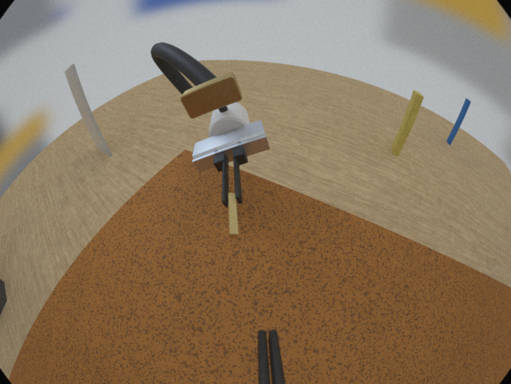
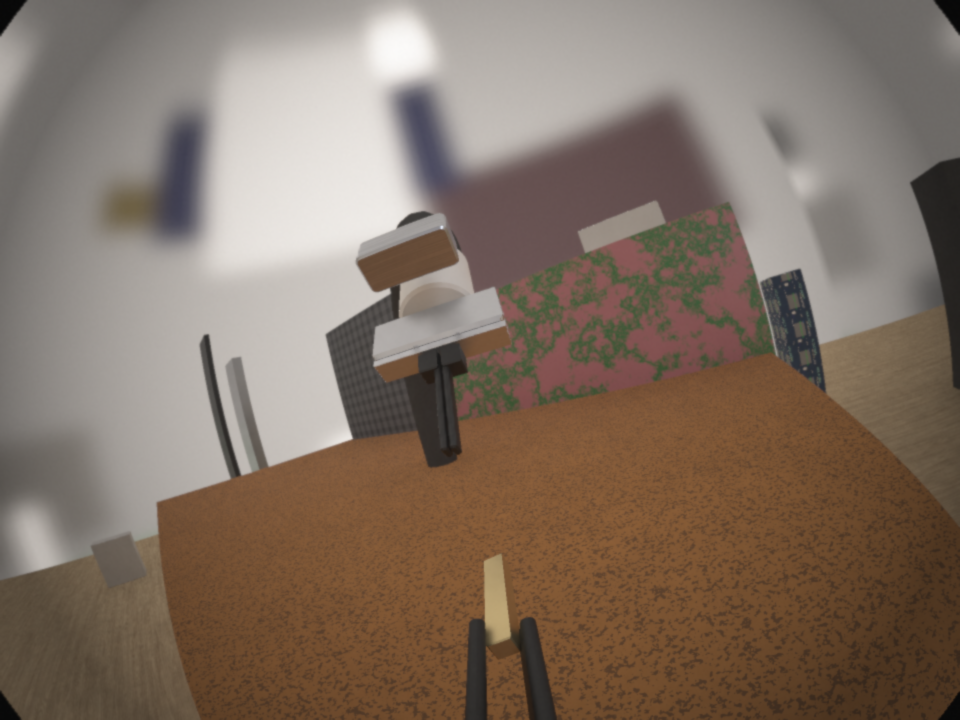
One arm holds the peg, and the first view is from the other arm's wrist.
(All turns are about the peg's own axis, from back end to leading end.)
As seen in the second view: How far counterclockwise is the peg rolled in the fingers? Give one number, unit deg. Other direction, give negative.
28
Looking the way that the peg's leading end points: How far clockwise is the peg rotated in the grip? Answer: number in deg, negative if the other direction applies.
-28
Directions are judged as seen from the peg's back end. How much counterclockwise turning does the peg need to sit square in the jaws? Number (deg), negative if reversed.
-28
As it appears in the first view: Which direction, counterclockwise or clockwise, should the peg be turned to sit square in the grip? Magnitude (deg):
Counterclockwise, 28°
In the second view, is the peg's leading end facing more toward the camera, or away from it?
Away
